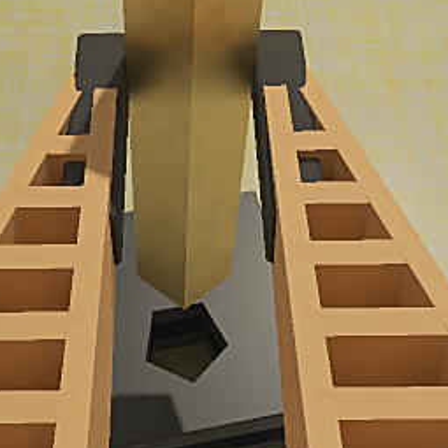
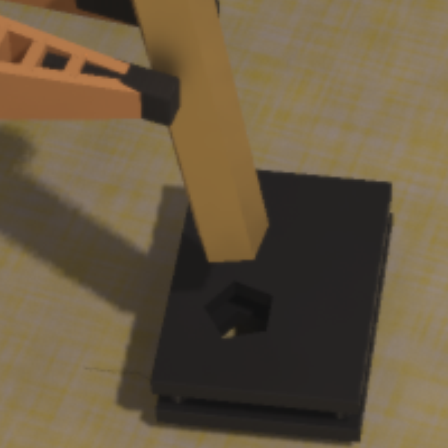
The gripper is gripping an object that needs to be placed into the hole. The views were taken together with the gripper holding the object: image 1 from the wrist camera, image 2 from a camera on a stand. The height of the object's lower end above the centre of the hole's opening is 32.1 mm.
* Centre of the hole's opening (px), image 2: (240, 310)
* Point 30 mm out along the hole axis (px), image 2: (232, 242)
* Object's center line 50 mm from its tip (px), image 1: (187, 127)
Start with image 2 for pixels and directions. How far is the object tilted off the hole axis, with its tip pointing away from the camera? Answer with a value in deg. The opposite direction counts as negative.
-1
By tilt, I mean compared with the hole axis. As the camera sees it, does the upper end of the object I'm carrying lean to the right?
No
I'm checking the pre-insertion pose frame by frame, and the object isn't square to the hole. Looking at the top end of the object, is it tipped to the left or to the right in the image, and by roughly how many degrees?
To the left, about 6°
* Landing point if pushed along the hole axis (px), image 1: (184, 339)
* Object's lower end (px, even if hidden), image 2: (232, 238)
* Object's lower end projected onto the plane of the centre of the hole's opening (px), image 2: (240, 310)
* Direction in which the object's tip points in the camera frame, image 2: [0.07, 0.55, 0.83]
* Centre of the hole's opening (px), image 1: (184, 339)
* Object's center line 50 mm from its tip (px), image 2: (198, 108)
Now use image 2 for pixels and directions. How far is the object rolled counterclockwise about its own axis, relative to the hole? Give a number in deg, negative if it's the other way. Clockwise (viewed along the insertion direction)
-11
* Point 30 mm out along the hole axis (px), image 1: (183, 269)
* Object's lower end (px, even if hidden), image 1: (183, 263)
